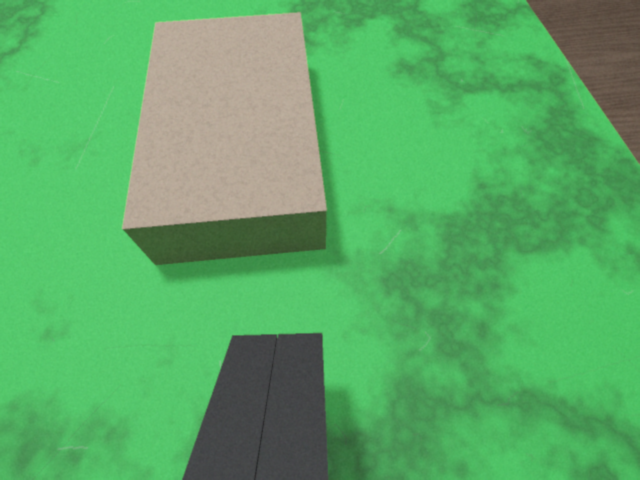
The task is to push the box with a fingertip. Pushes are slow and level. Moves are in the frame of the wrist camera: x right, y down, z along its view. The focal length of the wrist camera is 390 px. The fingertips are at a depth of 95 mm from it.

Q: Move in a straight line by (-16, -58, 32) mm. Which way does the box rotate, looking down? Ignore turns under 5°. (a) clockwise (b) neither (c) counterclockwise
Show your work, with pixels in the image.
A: The push goes from (280, 371) to (239, 161).
In the image, it goes mostly up.
The center of mass is at (234, 127). Projected to the push's height, it's at (230, 111).
The push's line passes through the center of mass.
Pushing up, through the center of mass, slides it with almost no turn.
Answer: b
